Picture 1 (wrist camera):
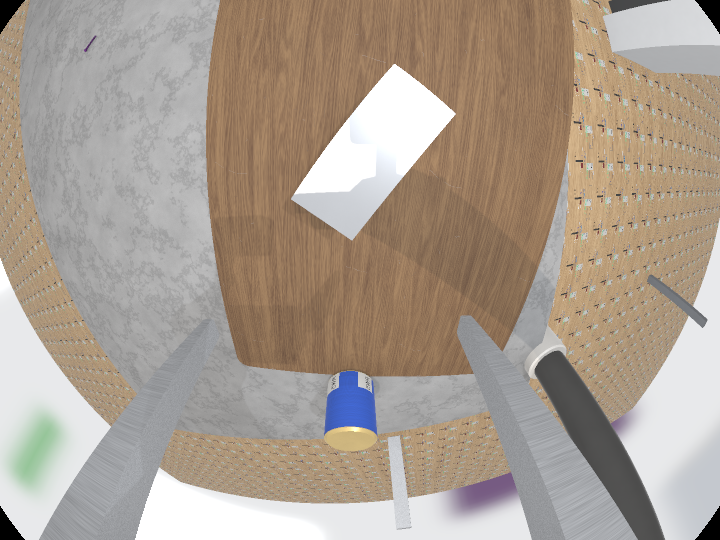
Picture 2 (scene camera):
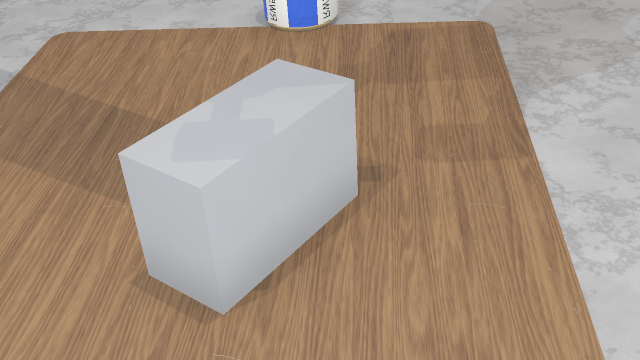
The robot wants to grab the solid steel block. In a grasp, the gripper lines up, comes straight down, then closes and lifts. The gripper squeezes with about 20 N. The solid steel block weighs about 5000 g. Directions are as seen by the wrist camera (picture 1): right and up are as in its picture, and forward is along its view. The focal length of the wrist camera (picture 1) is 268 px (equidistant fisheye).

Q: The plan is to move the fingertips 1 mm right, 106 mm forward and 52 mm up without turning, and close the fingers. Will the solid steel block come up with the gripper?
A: No.

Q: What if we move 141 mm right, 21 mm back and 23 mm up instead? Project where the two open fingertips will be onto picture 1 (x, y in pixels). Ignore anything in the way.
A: (566, 274) and (666, 269)

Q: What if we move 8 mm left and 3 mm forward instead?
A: (205, 324) and (437, 323)

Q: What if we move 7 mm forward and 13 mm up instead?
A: (222, 296) and (453, 291)

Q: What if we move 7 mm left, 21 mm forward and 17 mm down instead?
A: (227, 349) and (428, 349)

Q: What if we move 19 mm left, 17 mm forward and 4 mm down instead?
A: (203, 326) and (406, 327)

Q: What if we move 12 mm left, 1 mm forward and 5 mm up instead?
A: (195, 313) and (431, 312)

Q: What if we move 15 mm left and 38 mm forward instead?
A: (226, 312) and (406, 311)

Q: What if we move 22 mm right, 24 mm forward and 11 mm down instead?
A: (279, 342) and (480, 334)
